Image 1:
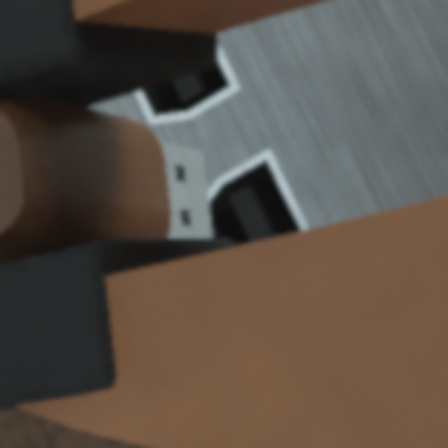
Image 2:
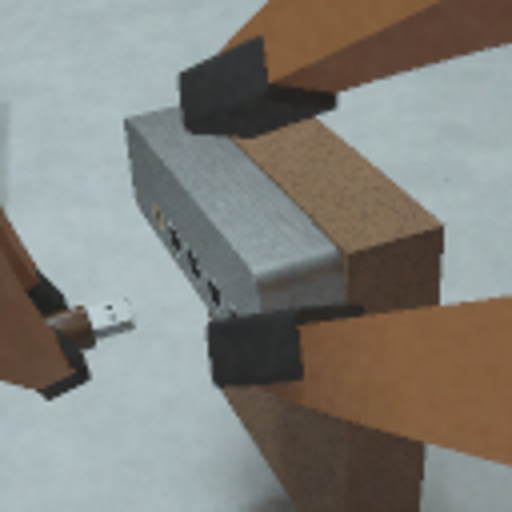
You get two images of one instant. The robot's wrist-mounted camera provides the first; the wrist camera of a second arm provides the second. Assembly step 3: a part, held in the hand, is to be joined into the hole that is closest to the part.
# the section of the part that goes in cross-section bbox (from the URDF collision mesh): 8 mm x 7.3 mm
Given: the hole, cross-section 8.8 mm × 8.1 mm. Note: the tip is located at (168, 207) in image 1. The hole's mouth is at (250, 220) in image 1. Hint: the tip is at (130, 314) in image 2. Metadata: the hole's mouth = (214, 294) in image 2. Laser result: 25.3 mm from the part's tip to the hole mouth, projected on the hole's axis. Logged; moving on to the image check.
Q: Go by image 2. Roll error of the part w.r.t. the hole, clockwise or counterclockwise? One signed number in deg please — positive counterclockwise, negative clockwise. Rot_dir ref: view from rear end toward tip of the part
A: -19
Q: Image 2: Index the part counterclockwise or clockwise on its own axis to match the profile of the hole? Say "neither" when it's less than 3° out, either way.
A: Counterclockwise
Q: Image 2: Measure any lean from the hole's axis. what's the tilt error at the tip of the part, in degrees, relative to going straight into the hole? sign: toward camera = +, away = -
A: +2°
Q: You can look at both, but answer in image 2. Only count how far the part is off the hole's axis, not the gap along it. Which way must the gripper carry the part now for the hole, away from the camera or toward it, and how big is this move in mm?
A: Away from the camera, 1.4 mm.
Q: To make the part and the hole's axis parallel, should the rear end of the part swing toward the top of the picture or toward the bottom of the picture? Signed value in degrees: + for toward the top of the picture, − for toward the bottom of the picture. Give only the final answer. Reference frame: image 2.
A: -2
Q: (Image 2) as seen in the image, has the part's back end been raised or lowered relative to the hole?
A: it's been raised.
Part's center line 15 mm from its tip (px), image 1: (91, 194)
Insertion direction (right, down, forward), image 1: [0.44, -0.10, 0.90]
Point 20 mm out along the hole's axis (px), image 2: (149, 313)
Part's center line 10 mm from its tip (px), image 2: (96, 324)
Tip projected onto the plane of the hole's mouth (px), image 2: (214, 289)
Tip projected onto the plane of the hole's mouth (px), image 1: (268, 214)
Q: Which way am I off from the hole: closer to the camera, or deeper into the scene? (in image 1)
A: Closer to the camera.
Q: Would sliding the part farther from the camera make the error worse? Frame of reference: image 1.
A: No
